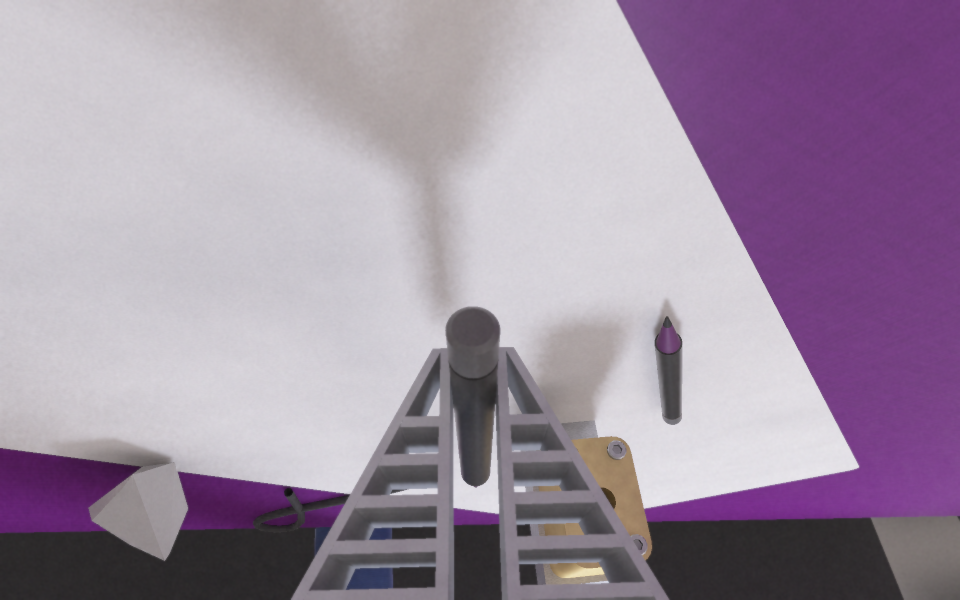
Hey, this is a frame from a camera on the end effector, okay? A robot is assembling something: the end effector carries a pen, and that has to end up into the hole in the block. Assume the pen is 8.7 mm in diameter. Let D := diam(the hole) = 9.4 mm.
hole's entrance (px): [602, 501]
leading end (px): [475, 486]
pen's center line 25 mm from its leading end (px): [475, 466]
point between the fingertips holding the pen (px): [473, 361]
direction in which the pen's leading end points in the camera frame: [0.00, 0.51, 0.86]
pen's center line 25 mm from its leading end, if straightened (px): [476, 468]
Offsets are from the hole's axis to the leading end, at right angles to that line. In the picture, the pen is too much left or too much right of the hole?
Too much left
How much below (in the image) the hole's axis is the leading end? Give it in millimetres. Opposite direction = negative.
-1.2
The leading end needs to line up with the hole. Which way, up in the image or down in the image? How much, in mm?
1.2 mm down
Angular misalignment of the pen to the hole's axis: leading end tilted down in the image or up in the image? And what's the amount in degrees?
1 degree down
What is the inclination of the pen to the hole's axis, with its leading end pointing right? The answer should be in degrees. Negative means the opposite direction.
+1
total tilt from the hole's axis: 1 degree
